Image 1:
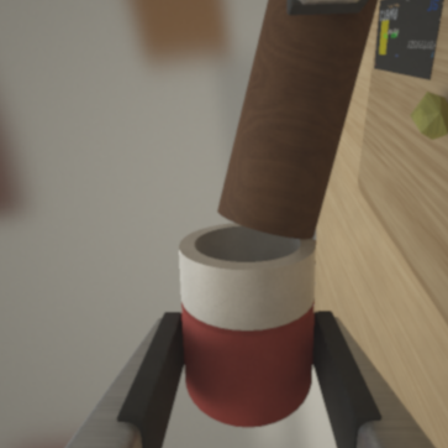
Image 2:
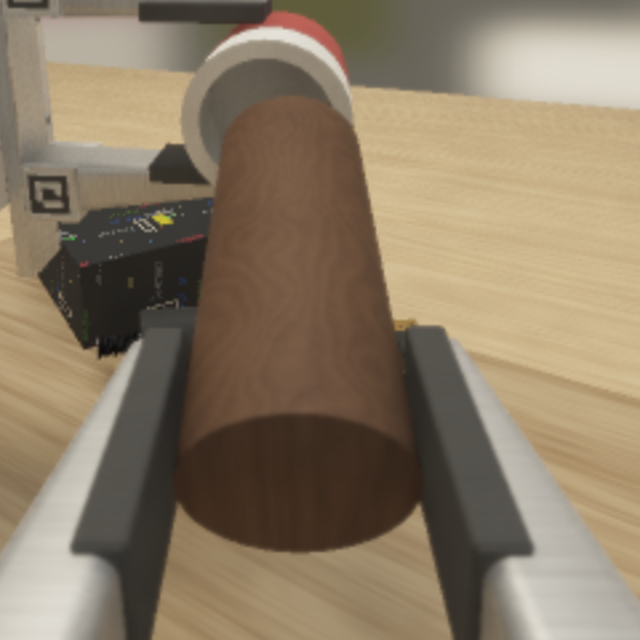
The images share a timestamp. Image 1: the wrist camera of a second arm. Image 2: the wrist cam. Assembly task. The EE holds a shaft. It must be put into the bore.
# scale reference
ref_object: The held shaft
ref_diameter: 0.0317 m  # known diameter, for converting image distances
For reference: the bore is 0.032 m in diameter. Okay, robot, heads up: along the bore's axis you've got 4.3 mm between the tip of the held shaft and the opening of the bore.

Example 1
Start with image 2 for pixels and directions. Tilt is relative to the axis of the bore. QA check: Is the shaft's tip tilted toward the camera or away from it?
The tip is tilted 13° toward the camera.

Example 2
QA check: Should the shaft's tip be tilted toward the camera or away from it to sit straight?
The tip should be tilted 13° away from the camera.

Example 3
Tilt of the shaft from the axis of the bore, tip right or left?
Left

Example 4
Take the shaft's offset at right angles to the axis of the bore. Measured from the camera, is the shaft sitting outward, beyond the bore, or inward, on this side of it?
Outward
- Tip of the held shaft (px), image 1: [265, 221]
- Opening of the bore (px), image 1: [247, 240]
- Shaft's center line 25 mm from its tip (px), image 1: [284, 145]
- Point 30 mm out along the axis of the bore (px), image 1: [246, 140]
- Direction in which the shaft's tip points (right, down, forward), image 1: [-0.24, 0.97, 0.08]
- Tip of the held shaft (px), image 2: [290, 155]
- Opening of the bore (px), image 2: [266, 125]
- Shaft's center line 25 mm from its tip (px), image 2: [292, 232]
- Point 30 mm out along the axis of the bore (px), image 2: [251, 176]
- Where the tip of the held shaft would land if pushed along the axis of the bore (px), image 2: [291, 149]
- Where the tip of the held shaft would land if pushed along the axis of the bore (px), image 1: [265, 234]

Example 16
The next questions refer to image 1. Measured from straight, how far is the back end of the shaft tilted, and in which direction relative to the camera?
4°, away from the camera

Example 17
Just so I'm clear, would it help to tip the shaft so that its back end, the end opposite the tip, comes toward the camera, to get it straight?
Yes
